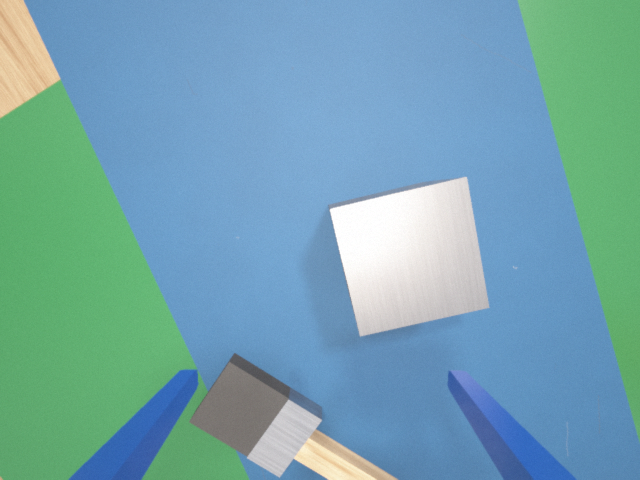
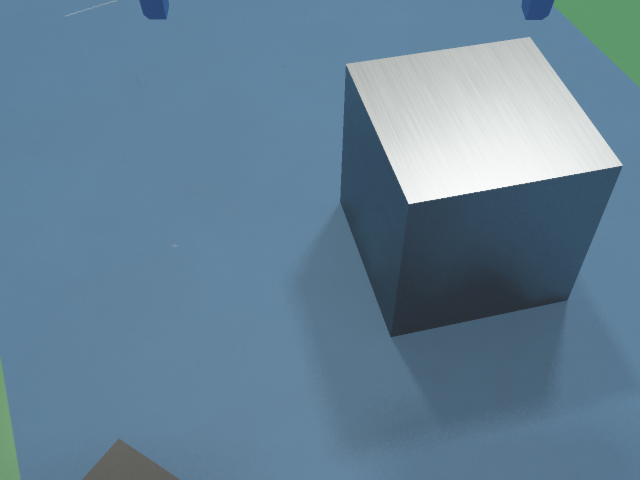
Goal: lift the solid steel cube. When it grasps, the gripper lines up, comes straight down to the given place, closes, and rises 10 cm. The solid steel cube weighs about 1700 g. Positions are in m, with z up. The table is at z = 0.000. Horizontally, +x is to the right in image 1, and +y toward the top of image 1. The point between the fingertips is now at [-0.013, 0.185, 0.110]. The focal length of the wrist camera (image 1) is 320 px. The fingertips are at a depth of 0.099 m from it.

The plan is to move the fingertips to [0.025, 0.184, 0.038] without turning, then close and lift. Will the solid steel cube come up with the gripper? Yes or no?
No

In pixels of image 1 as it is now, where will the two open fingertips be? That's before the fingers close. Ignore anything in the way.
[321, 302] and [467, 303]

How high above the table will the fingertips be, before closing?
0.038 m
